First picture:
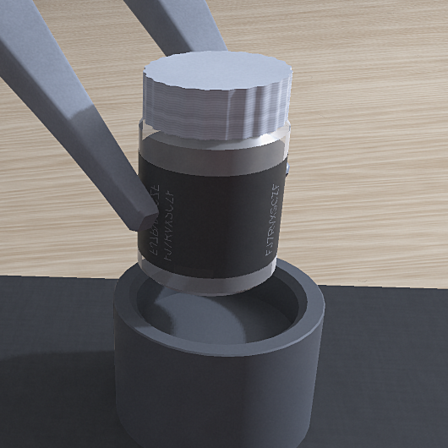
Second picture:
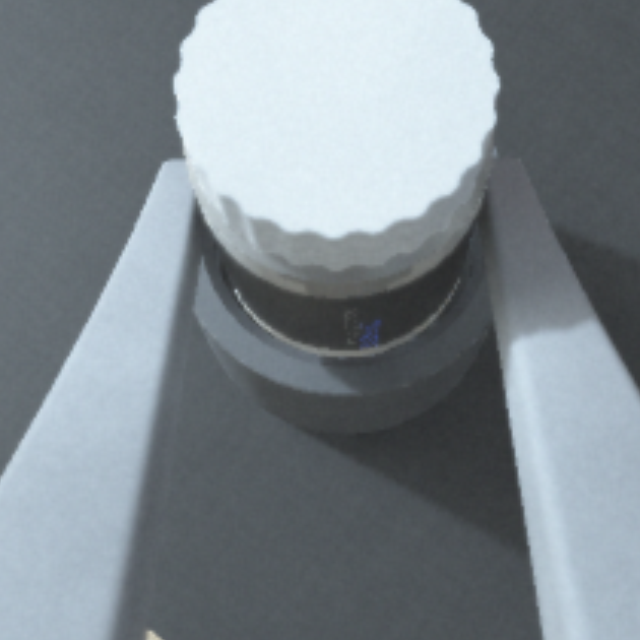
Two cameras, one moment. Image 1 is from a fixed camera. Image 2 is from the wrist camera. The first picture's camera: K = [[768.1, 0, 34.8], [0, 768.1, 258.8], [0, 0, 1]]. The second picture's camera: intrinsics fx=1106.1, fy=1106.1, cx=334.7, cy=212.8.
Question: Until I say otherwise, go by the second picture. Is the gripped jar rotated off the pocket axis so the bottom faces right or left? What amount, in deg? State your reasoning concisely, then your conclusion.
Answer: Bottom at [345, 241]
50 mm back along its center line: [336, 103]
If it were straight, that would be at [345, 104]
The difference has a component of 8.1 px left
At about 8.72 px/mm, that's 8.1 / 8.72 = 0.9 mm
Its back end leans asin(0.9 / 50) = 1° that way, so its bottom points right
So: 1° right
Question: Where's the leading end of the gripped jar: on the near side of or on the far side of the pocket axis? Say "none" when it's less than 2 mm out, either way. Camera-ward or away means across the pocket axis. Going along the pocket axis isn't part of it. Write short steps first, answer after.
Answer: The second picture: bottom at [345, 241], pocket at [346, 222]
The first picture: bottom at [205, 264], pocket at [216, 293]
Let g be the gap along the axis, d the offset away from the second picture's camera, and s the offset to the right in the second picture
s ≈ -0.2 mm
In the second picture it looks -3.1 mm out along the axis: 0.33 g + 0.94 d = -3.1
In the first picture it looks 8.0 mm out along the axis: 0.85 g - 0.41 d - 0.33 s = 8.0
Solving: g = 6.6 mm, d = -5.6 mm
So: Near side
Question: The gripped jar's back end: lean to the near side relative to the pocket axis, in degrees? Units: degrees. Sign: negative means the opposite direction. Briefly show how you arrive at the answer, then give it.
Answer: If it were straight, the gripped jar would be seen about 18° from end-on
It's seen about 18° from end-on
Its back end leans 18 - 18 = 0°
So: 0
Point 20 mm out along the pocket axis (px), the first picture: [219, 230]
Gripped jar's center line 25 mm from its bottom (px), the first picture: [209, 182]
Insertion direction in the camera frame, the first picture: [0.07, 0.87, 0.49]
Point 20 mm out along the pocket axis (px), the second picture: [346, 177]
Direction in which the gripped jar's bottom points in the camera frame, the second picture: [0.03, 0.34, 0.94]
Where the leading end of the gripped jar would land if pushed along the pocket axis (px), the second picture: [345, 254]
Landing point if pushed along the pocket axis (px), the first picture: [204, 284]
